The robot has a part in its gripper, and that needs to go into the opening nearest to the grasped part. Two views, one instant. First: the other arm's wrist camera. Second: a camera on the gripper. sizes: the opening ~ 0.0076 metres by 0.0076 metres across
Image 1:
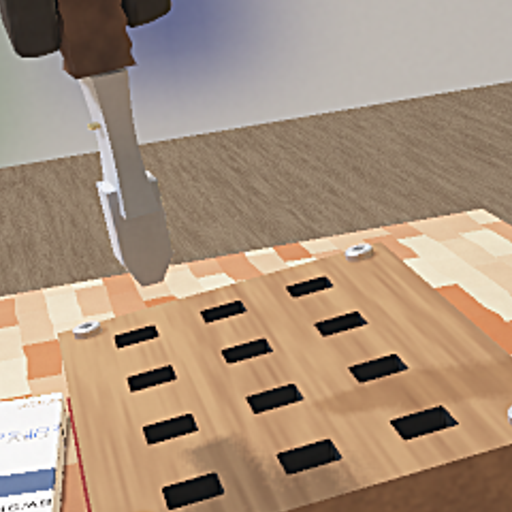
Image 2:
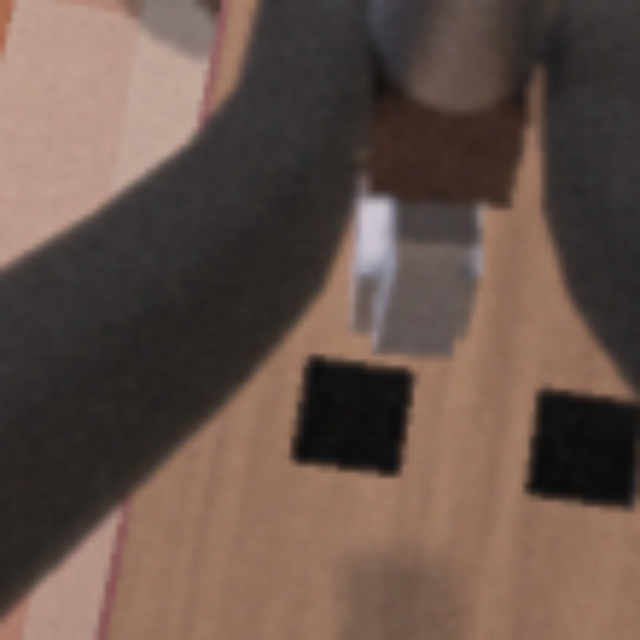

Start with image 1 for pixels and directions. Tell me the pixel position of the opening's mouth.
(170, 428)
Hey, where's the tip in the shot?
(150, 281)
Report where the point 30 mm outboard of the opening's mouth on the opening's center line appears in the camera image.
(112, 228)
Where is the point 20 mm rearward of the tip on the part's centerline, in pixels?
(115, 135)
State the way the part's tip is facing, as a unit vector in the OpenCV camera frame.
[0.18, 0.86, 0.49]
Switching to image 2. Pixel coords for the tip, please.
(406, 303)
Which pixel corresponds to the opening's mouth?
(353, 415)
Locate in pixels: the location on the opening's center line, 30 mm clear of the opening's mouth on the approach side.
(361, 240)
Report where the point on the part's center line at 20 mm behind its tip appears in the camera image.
(429, 178)
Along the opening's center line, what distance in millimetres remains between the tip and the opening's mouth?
22 mm
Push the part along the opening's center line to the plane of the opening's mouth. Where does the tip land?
(396, 423)
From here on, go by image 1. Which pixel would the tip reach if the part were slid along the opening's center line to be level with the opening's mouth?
(189, 423)
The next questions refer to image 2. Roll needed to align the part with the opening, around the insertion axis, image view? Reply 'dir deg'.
cw 5
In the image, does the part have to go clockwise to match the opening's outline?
Yes.
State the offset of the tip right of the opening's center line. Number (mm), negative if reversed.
3
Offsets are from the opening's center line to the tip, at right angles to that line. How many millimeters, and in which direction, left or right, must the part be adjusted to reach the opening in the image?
3 mm, left
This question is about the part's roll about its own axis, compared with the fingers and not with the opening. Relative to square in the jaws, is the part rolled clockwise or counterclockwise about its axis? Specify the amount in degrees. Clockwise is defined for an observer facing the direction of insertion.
0 degrees
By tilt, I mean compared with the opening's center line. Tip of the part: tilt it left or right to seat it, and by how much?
Right by 2°
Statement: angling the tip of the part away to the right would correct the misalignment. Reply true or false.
true
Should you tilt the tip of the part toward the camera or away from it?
toward
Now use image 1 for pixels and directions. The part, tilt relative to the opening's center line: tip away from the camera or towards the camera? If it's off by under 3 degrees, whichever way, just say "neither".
neither
